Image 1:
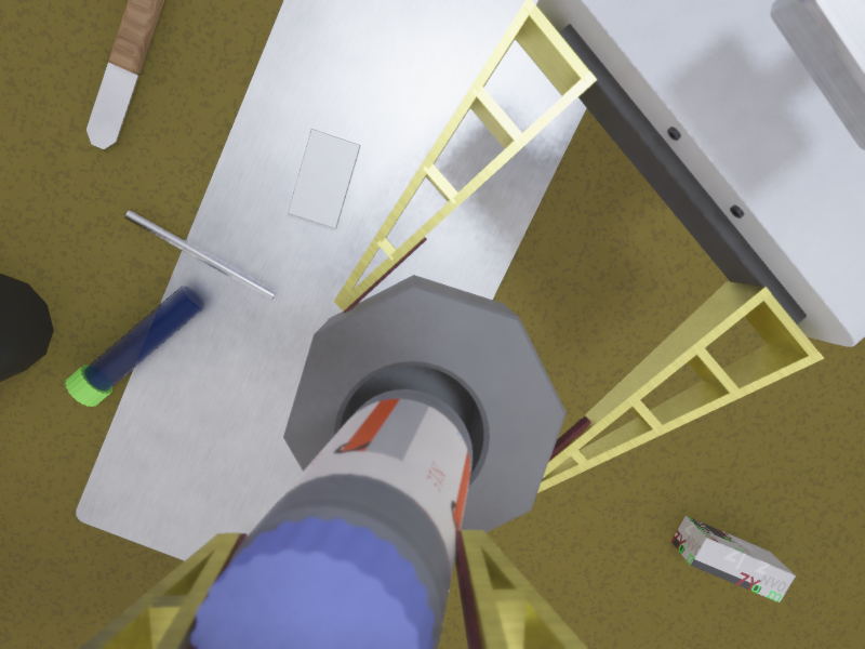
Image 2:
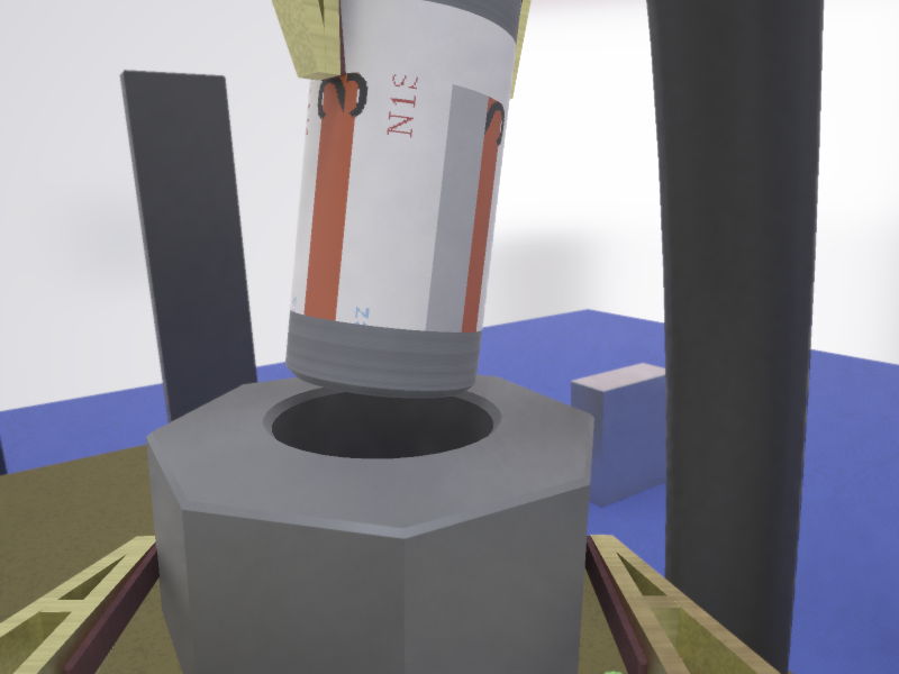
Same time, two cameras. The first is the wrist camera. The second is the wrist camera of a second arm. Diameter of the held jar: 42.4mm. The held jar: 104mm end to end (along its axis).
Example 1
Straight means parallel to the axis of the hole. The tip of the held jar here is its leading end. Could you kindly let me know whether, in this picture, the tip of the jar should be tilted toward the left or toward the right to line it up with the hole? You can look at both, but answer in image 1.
The tip should be tilted toward the left.

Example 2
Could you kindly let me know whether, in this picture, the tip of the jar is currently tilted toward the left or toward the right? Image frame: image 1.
The tip is tilted toward the right.

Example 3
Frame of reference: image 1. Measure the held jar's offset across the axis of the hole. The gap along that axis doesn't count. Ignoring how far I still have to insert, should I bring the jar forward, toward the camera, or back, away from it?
I should bring it forward.

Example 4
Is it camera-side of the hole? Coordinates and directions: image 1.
No.

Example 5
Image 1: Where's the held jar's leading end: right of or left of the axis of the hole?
left

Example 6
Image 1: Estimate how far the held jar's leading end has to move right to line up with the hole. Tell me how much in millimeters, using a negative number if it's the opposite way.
+1
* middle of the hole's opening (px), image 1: [412, 437]
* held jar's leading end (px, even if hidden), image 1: [408, 451]
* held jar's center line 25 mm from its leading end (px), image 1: [393, 480]
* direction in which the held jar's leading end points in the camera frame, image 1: [0.12, -0.15, 0.98]
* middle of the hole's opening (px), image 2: [384, 413]
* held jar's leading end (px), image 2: [381, 379]
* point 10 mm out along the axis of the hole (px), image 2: [384, 370]
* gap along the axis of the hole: 7 mm
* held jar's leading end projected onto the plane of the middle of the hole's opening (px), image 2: [381, 409]
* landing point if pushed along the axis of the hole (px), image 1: [408, 444]

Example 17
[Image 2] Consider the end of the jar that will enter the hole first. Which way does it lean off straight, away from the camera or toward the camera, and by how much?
Toward the camera, 6°

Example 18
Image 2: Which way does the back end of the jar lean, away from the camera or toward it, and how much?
Away from the camera, 6 degrees.
